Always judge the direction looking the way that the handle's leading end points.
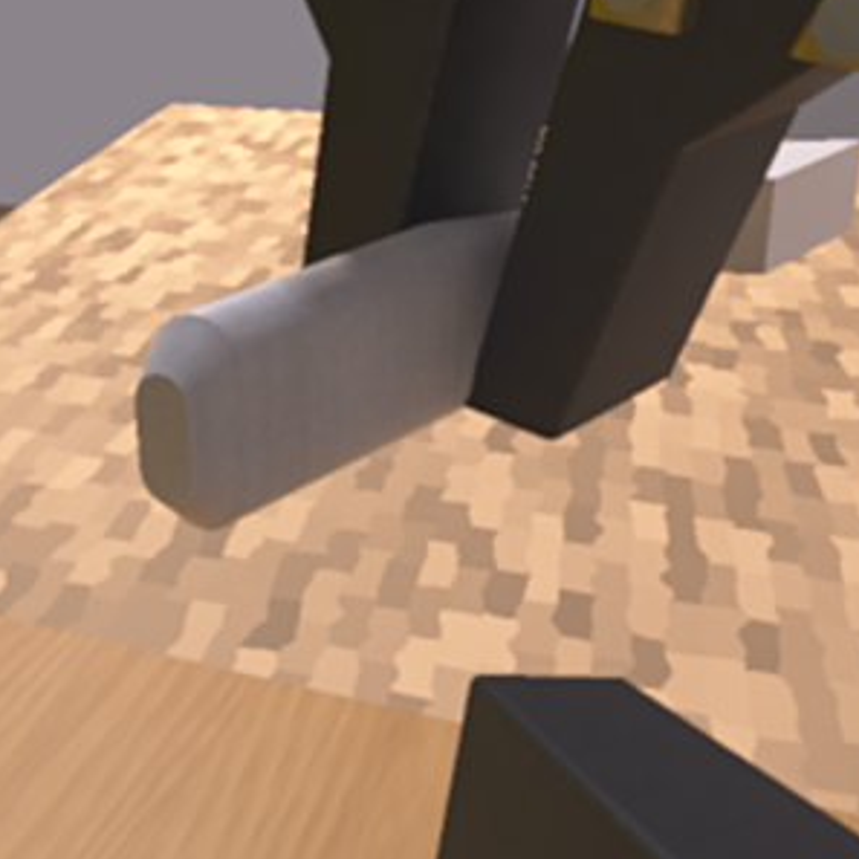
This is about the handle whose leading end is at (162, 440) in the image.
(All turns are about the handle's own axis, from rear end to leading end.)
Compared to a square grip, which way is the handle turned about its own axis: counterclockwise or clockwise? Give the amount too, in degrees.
clockwise, 16°
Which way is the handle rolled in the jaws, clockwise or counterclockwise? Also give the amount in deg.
clockwise, 16°
